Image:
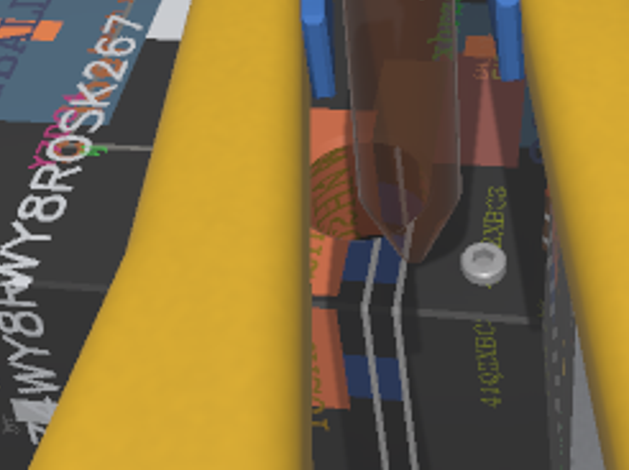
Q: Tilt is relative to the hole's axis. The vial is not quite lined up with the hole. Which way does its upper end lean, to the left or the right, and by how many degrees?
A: To the right, 2°
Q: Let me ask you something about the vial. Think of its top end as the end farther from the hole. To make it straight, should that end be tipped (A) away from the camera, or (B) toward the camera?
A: A
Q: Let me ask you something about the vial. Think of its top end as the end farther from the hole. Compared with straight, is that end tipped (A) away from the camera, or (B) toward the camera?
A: B
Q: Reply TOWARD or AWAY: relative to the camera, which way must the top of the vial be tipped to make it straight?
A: AWAY
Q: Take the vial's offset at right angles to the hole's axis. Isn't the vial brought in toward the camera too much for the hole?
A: Yes
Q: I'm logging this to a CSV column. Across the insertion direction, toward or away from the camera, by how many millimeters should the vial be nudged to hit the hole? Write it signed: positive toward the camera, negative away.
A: -10.7
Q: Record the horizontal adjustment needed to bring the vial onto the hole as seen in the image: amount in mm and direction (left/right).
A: 4.0 mm left
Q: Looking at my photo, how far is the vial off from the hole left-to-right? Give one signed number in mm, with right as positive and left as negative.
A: +4.0 mm
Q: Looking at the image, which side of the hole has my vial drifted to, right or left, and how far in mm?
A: Right, 4.0 mm
